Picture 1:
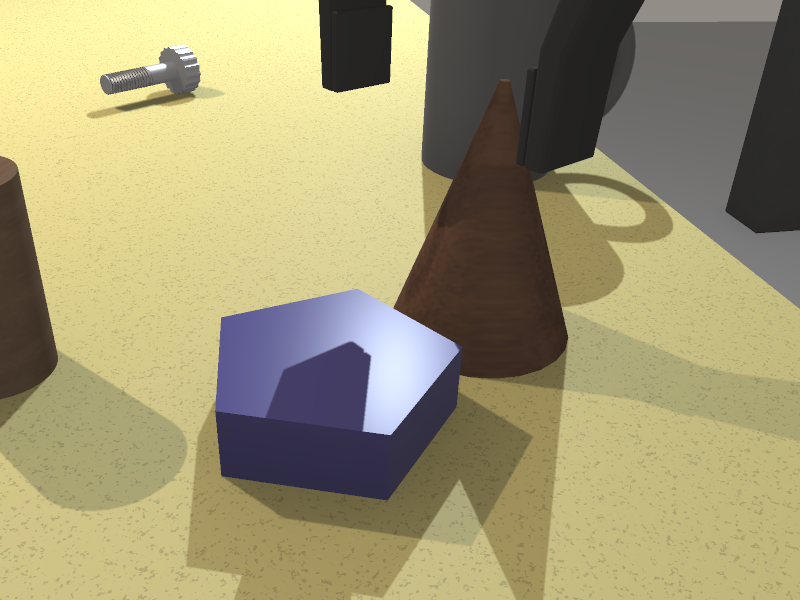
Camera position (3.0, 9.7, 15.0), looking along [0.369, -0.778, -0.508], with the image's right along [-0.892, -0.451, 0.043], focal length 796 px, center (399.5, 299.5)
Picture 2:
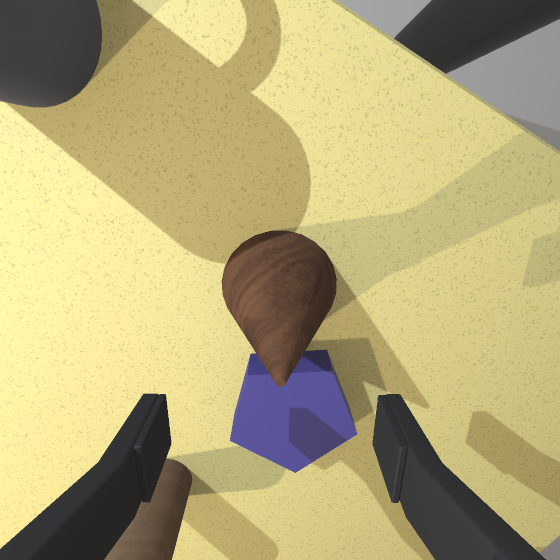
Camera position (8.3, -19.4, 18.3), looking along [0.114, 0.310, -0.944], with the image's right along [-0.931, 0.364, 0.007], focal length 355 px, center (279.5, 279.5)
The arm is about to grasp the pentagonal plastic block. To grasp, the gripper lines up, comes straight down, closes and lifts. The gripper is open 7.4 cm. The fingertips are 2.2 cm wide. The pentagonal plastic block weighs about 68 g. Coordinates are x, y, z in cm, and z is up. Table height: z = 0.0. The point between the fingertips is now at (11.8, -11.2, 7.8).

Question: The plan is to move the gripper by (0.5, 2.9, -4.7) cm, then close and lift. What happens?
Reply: The fingers miss it, and close on air.

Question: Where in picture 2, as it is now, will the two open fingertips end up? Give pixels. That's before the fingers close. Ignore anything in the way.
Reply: (213, 401) and (357, 401)

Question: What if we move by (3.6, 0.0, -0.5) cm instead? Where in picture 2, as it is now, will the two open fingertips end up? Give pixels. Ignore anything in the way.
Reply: (88, 438) and (280, 438)

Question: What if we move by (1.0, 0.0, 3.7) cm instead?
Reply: (96, 526) and (375, 526)
